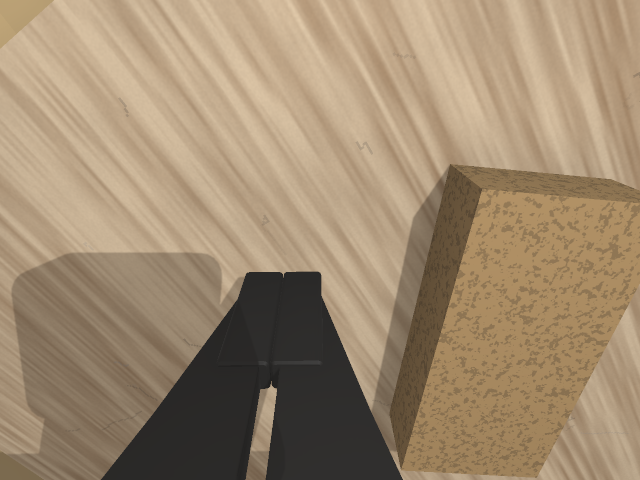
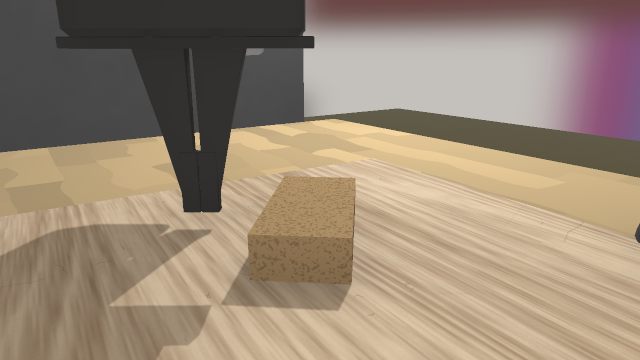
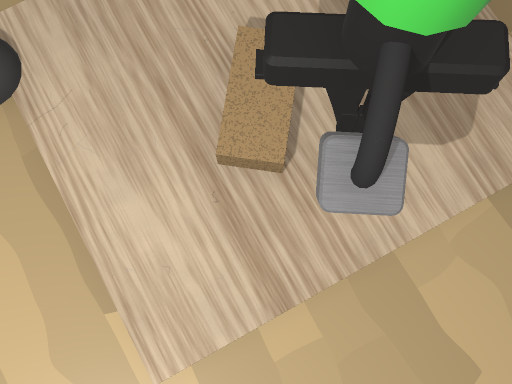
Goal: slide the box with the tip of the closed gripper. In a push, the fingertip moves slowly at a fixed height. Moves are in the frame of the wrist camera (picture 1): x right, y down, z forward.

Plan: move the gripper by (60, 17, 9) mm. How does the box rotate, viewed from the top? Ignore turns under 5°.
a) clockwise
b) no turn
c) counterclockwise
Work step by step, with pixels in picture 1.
The push goes from (284, 282) to (479, 333).
In picture 1, it goes mostly right.
The center of mass is at (497, 336).
The push's line passes through the center of mass.
Pushing right, through the center of mass, slides it with almost no turn.
Answer: b

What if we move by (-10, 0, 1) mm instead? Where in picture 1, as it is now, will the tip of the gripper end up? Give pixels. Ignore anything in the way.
(248, 281)

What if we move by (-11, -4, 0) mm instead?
(245, 268)
